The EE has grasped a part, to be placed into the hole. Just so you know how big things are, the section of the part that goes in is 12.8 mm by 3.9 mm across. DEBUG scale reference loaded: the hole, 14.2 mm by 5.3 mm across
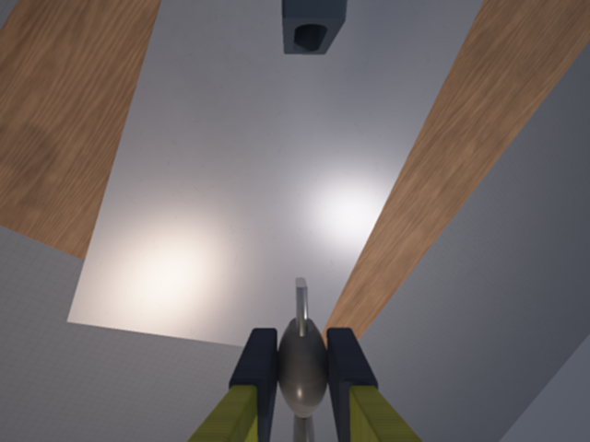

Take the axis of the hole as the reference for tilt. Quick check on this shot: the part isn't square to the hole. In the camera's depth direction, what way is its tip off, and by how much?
Away from the camera, 28.1°
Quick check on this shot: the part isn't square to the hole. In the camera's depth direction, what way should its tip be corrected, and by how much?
Toward the camera, 28.1°
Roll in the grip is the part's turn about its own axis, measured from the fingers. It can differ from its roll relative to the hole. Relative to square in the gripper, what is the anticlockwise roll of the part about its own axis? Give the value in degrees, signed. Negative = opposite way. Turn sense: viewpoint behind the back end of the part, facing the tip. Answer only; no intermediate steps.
-2.8
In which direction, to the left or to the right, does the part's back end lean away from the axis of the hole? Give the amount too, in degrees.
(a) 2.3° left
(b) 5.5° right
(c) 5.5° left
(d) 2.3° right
d
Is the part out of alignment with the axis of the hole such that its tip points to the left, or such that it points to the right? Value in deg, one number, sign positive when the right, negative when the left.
-2.3
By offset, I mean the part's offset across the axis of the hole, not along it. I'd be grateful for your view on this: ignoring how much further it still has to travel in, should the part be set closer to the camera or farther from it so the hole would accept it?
closer
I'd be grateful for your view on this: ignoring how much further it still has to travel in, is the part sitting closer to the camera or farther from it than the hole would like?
farther
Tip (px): [300, 281]
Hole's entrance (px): [308, 40]
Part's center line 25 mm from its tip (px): [302, 350]
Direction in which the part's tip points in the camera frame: [-0.02, -1.00, 0.01]
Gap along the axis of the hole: 66 mm
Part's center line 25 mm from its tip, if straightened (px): [300, 325]
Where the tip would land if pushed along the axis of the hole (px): [305, 50]
